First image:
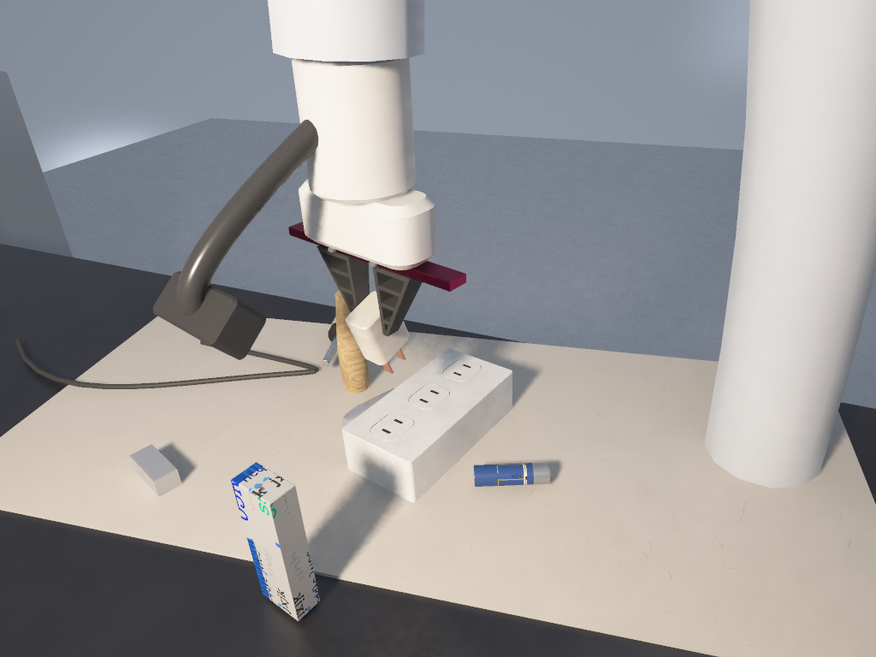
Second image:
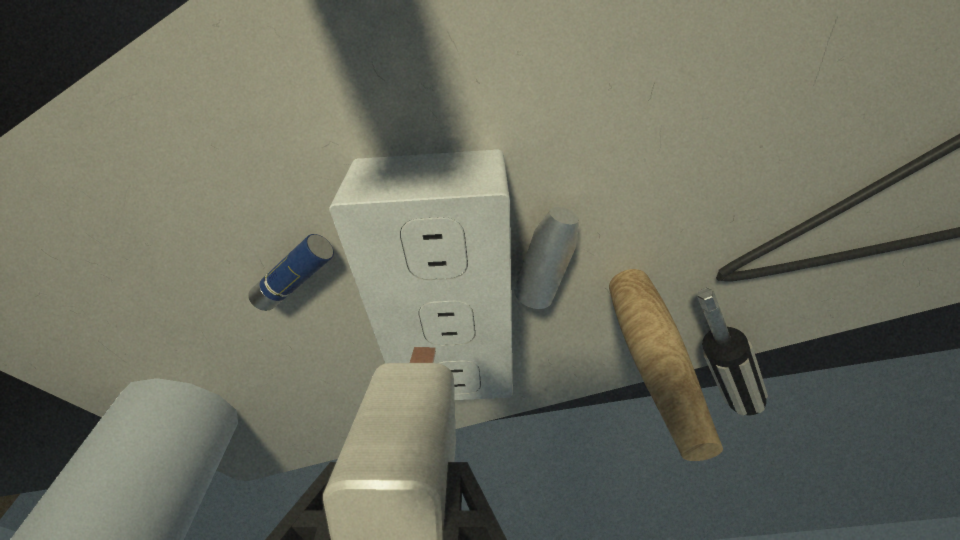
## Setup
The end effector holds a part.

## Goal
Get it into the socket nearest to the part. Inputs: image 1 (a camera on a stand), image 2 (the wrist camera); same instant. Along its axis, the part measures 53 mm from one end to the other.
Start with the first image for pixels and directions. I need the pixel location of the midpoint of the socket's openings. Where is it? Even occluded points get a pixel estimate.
(392, 426)
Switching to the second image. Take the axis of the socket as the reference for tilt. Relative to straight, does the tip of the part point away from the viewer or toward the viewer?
away
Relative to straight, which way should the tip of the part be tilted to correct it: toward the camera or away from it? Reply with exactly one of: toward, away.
toward
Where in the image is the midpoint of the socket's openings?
(435, 250)
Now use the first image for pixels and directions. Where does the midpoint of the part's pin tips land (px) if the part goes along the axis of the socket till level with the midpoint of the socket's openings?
(401, 419)
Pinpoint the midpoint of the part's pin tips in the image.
(395, 365)
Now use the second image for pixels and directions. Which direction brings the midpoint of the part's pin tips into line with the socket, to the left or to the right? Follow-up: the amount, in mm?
Left, 1.3 mm
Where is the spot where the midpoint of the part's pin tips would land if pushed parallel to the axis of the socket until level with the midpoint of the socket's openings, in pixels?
(436, 268)
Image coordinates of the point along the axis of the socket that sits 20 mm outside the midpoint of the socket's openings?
(430, 287)
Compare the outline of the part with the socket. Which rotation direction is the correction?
Counterclockwise
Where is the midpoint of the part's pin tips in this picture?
(426, 366)
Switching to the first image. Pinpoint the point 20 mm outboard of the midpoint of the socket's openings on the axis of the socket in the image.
(389, 402)
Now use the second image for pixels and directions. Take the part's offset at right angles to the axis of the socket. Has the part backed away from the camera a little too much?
Yes
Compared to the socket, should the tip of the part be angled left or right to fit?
Left.
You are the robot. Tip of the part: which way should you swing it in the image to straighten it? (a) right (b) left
b
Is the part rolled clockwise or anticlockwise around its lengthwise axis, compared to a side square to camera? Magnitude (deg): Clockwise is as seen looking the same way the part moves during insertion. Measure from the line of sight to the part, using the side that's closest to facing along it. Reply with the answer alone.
Anticlockwise, 13.5°
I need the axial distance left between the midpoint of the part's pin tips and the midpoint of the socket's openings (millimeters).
45.3 mm
